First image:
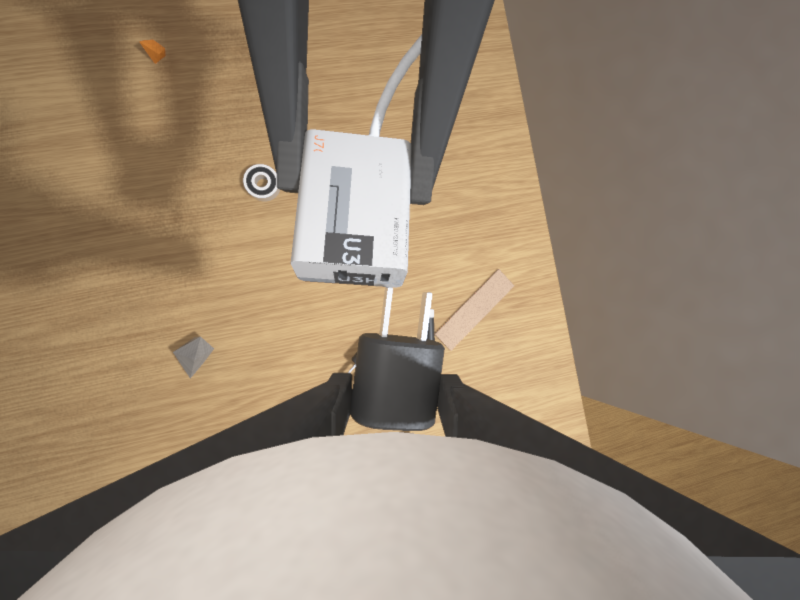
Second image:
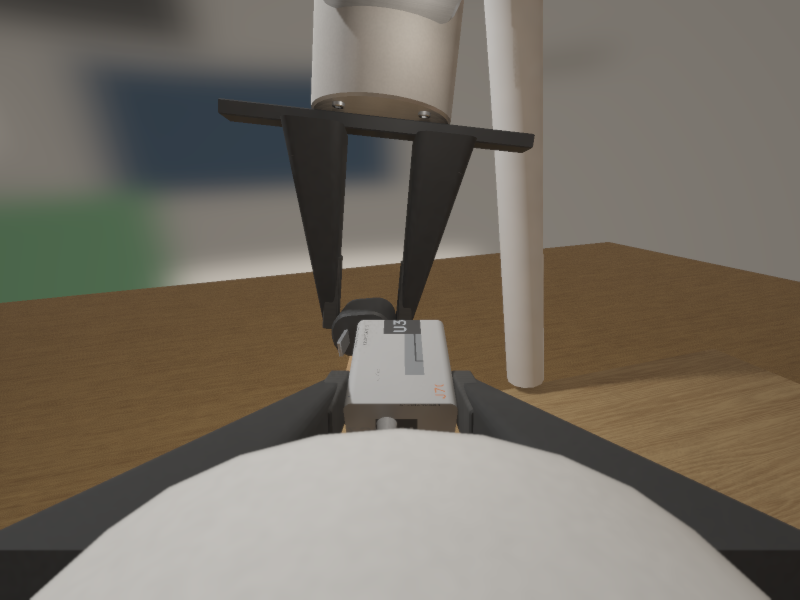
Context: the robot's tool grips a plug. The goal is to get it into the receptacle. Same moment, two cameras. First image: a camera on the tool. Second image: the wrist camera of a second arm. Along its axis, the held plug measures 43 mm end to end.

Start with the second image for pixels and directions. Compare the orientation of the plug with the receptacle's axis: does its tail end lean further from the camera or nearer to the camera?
Further
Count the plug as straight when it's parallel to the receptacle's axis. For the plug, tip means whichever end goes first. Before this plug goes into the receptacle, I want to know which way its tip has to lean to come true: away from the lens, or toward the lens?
Away from the lens
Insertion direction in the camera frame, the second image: [0.00, 0.55, -0.83]
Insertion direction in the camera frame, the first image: [0.03, -0.97, 0.23]
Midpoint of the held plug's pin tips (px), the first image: (408, 289)
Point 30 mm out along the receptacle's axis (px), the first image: (357, 376)
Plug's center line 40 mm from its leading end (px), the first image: (392, 411)
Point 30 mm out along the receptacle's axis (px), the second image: (391, 298)
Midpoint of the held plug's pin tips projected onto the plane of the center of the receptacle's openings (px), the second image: (354, 350)
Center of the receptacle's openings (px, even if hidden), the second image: (390, 338)
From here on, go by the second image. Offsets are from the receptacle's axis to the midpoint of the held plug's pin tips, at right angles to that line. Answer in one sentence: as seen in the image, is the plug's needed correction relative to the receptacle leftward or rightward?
Its needed correction is rightward.
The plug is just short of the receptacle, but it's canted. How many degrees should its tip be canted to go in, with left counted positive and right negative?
-5.3°
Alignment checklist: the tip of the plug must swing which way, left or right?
right
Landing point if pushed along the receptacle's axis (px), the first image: (408, 285)
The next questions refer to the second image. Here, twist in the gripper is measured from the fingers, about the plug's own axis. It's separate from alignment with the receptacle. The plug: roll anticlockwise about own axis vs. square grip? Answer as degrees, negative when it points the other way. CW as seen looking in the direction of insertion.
-10.6
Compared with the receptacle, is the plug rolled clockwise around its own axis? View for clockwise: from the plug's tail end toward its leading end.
Yes
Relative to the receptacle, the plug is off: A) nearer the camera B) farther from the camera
B
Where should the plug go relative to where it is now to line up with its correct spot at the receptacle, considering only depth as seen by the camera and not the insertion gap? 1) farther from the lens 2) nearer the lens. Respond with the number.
2
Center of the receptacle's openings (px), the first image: (364, 276)
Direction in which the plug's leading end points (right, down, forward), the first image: [0.12, -0.99, -0.04]
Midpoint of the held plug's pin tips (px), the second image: (355, 348)
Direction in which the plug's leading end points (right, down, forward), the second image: [-0.06, 0.29, -0.95]
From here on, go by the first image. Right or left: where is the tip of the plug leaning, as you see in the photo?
right
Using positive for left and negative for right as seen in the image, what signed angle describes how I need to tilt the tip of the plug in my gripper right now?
4.4°
